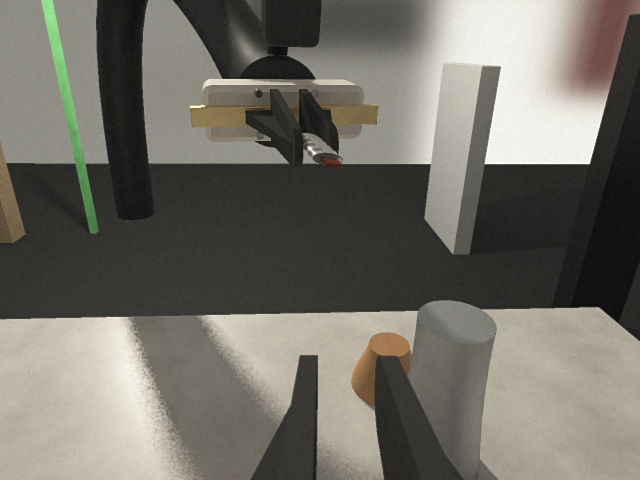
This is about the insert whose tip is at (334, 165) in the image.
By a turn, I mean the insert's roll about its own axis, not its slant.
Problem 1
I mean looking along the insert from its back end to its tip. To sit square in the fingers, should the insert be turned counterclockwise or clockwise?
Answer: Clockwise
